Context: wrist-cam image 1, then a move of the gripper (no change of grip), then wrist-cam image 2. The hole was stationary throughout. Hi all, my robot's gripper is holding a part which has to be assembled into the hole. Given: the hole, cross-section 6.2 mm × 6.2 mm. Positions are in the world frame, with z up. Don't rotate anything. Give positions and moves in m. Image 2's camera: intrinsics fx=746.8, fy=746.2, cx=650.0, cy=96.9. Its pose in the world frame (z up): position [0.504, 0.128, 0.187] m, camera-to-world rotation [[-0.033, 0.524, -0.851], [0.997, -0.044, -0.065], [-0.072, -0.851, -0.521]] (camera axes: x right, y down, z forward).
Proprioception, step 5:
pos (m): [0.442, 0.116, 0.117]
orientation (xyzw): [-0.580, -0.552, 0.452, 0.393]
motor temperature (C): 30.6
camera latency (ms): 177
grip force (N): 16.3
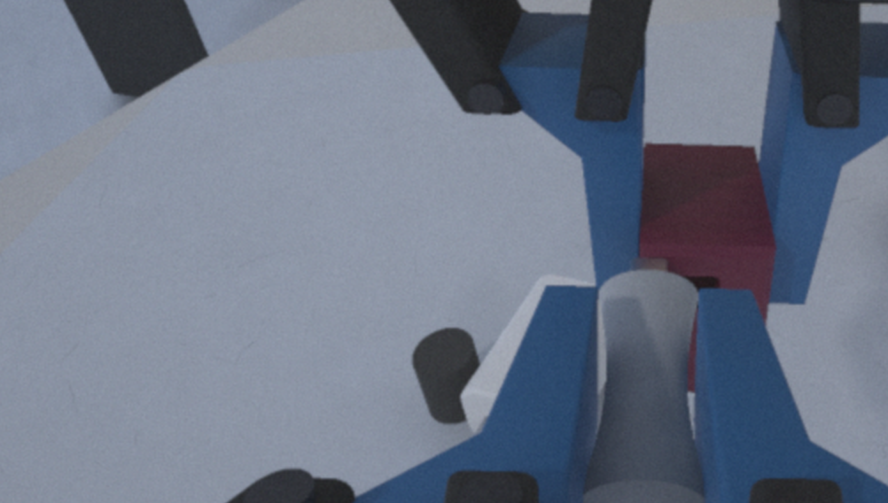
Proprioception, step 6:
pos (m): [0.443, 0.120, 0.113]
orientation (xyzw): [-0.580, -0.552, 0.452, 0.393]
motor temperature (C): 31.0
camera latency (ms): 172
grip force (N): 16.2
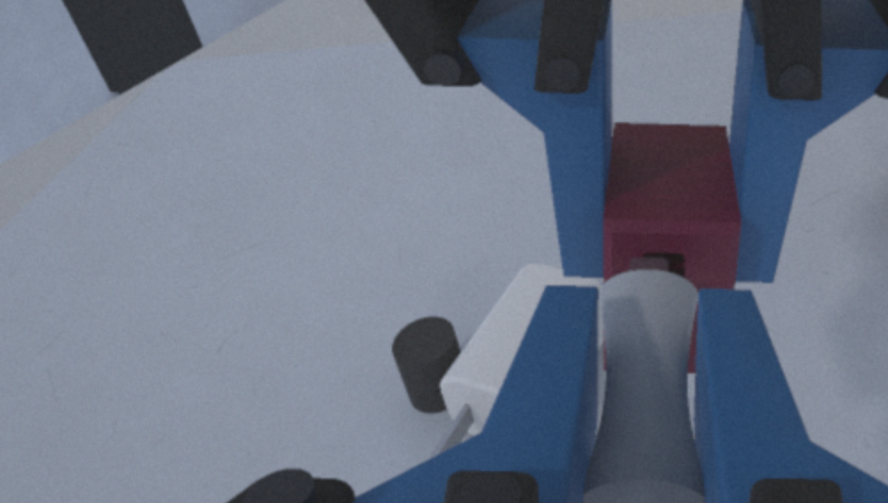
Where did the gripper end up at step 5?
[0.442, 0.116, 0.117]
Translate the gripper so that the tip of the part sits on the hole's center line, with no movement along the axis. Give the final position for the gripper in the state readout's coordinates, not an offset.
[0.443, 0.122, 0.113]
